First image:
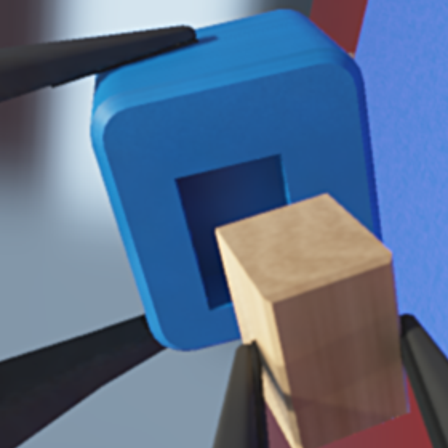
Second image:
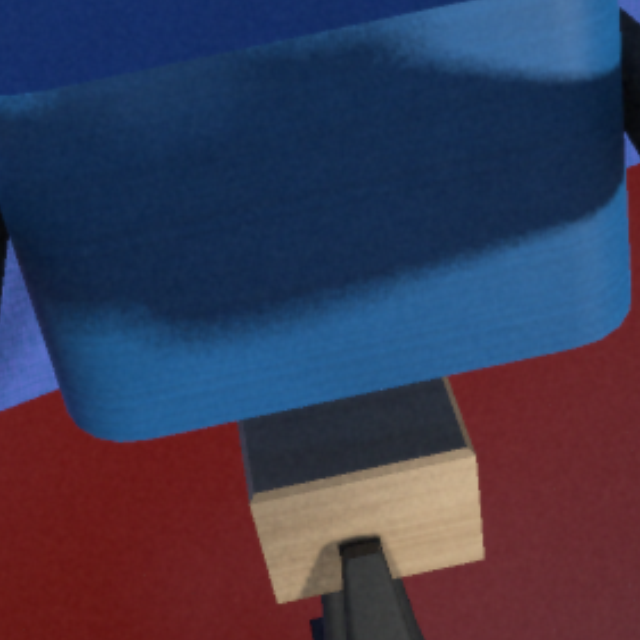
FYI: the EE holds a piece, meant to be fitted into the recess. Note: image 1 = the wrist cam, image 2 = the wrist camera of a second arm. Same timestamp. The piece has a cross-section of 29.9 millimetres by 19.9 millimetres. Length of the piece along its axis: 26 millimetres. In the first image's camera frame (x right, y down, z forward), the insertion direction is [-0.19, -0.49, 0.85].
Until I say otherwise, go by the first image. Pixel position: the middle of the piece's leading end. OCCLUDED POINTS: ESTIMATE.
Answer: (285, 284)

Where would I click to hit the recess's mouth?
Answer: (243, 235)

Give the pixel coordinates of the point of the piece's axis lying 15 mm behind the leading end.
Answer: (316, 325)

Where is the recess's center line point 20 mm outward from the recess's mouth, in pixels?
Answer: (258, 282)

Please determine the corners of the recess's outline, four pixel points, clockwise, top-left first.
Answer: (174, 178), (281, 153), (305, 287), (209, 311)

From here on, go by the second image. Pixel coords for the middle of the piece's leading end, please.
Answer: (345, 411)

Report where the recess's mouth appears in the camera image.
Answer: (292, 268)

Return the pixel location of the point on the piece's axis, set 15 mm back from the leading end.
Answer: (357, 476)

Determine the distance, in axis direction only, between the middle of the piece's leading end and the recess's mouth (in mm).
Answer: 29

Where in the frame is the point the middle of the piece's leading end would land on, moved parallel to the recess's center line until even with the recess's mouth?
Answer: (313, 242)

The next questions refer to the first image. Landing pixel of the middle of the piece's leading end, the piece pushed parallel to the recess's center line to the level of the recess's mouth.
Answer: (259, 217)

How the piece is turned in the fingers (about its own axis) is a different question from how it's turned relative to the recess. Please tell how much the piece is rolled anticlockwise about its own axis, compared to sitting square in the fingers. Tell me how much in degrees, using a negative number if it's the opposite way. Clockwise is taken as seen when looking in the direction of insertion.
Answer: 0

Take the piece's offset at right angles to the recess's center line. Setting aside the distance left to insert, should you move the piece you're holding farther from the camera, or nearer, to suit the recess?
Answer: Farther

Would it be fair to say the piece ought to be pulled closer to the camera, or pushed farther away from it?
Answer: pushed

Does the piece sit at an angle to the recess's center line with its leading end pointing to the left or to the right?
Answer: Left

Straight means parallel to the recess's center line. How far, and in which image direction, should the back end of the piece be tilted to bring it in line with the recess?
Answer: 9° to the left
